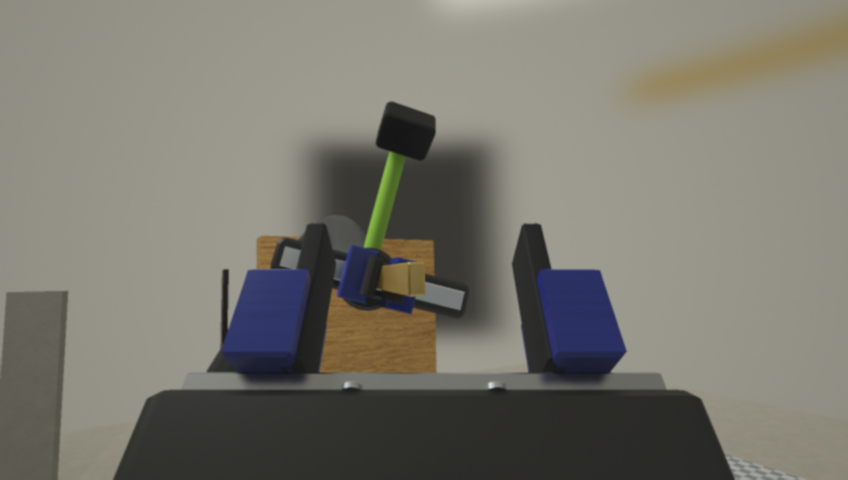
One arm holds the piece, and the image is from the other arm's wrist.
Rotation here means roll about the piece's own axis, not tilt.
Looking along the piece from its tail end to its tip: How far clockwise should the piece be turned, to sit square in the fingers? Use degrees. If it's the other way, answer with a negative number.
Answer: -15.2
